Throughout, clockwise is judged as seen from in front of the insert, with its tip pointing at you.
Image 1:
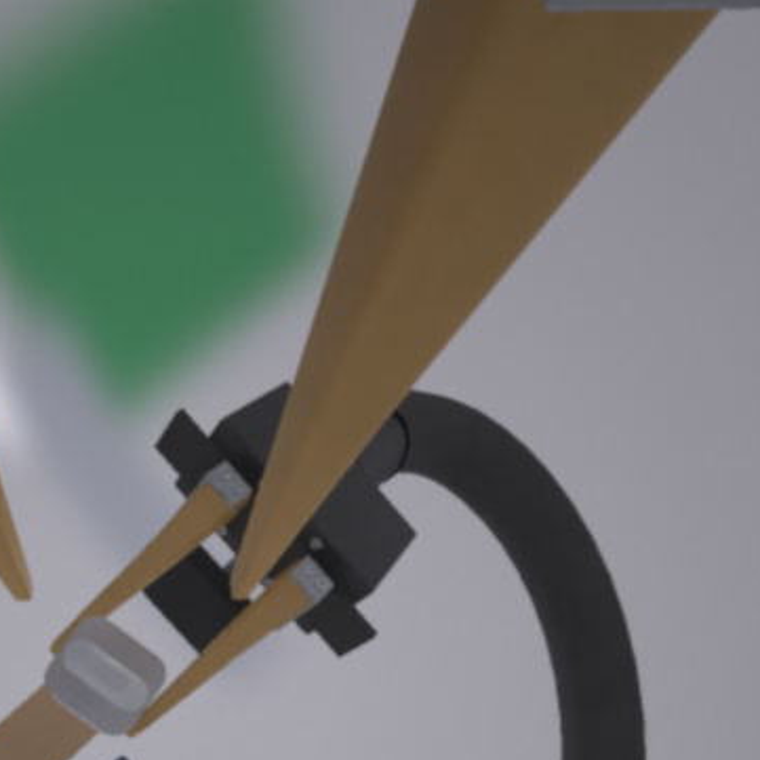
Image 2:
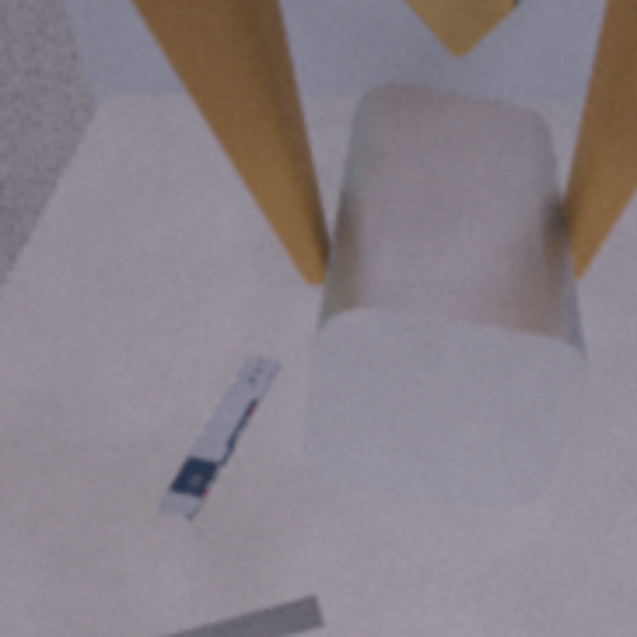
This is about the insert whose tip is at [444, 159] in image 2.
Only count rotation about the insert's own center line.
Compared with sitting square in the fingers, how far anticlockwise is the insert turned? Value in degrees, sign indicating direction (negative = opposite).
11
